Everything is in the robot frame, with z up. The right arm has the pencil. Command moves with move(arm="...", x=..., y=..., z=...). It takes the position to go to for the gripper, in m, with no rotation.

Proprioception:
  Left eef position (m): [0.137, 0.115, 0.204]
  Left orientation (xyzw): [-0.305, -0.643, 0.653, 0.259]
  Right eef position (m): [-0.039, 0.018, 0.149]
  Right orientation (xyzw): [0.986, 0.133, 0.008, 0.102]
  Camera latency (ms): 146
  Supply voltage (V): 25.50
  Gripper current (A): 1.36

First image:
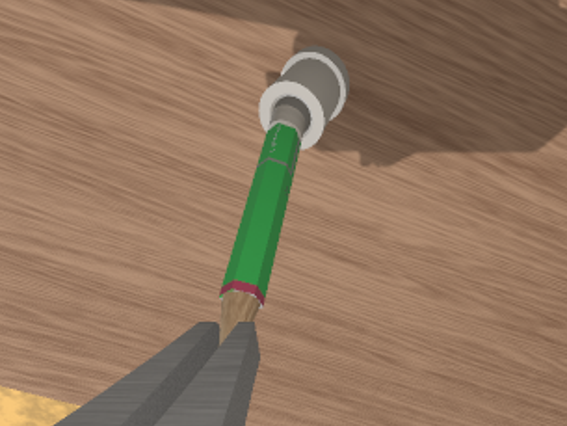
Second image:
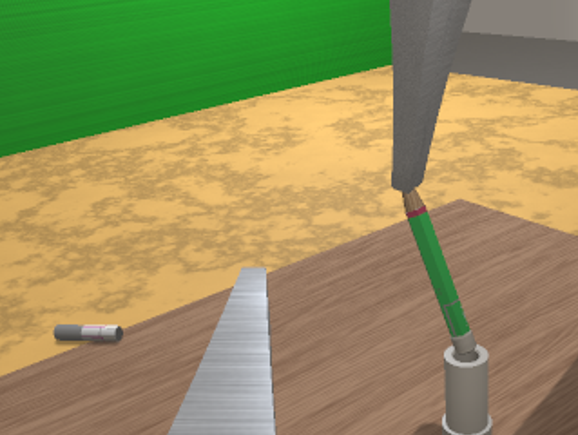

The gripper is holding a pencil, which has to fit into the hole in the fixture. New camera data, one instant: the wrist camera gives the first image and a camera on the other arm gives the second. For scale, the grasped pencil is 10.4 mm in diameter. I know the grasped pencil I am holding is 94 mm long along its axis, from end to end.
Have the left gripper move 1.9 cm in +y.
move(arm="left", x=0.137, y=0.134, z=0.204)
